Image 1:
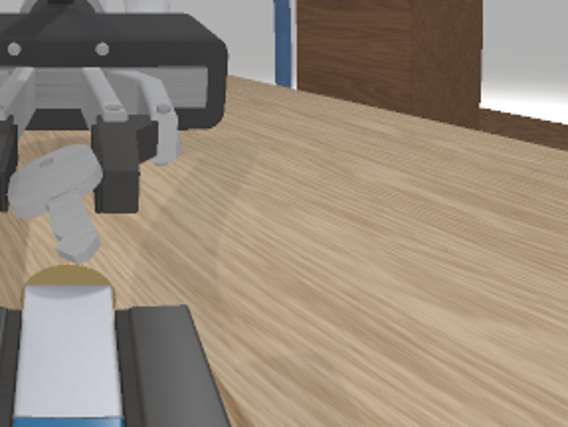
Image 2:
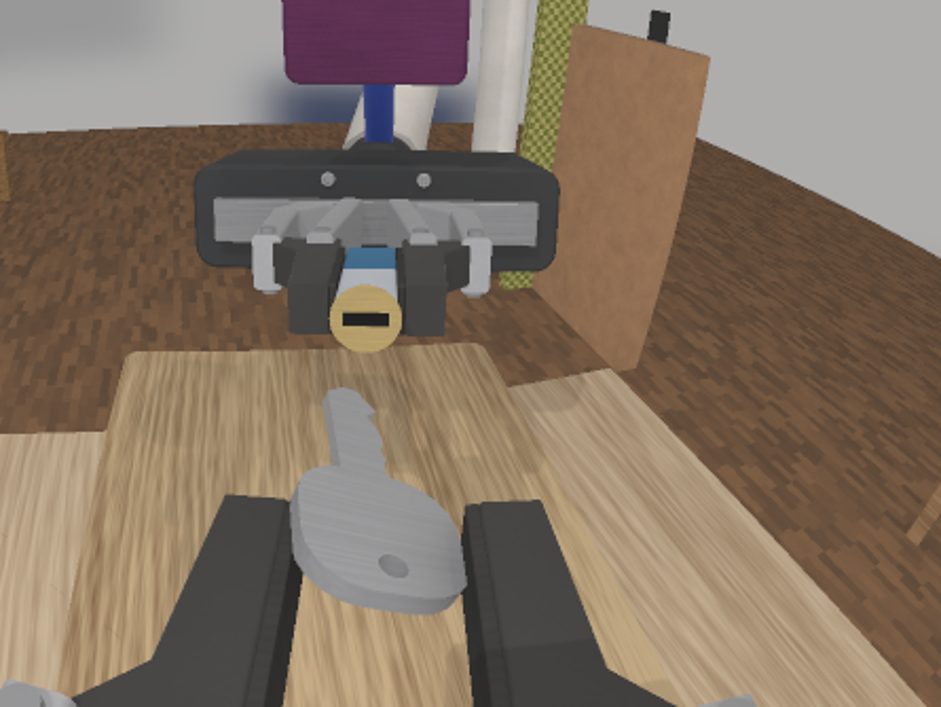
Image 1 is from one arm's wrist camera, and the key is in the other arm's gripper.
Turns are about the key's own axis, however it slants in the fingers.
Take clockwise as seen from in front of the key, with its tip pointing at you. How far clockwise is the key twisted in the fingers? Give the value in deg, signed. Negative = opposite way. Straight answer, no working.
-24
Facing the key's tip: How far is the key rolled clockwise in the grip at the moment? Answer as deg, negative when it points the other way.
-24
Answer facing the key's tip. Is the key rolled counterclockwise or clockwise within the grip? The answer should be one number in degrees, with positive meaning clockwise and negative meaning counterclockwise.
-24
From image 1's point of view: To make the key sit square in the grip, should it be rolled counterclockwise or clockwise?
clockwise
